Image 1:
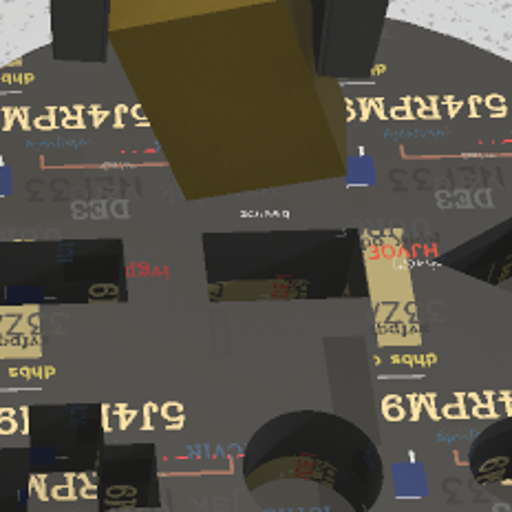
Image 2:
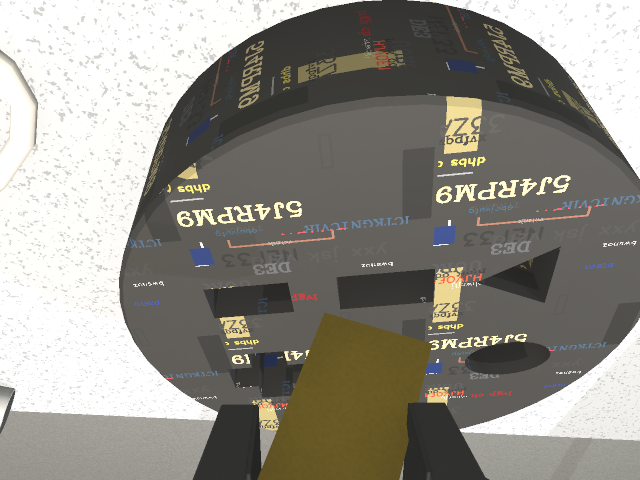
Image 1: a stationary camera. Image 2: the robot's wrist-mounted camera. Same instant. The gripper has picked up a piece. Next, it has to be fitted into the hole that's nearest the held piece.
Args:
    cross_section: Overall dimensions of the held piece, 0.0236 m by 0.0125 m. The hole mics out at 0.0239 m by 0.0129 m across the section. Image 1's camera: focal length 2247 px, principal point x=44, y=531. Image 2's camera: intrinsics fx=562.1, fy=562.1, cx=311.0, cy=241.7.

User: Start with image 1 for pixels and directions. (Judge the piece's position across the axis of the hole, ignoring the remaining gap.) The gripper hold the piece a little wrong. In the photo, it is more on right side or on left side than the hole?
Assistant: Left side
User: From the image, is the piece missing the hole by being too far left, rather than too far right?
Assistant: Yes
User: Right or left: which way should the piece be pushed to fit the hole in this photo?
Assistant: It should be pushed to the right.
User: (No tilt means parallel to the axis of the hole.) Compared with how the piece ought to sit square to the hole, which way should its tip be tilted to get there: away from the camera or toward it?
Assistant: Toward it
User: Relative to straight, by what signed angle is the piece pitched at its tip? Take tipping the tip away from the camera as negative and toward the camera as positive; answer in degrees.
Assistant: -7°
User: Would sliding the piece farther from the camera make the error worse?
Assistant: Yes
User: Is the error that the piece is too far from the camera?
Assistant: Yes
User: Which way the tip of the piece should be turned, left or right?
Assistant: It should be turned to the left.
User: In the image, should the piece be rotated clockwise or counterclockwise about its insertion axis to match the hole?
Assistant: counterclockwise
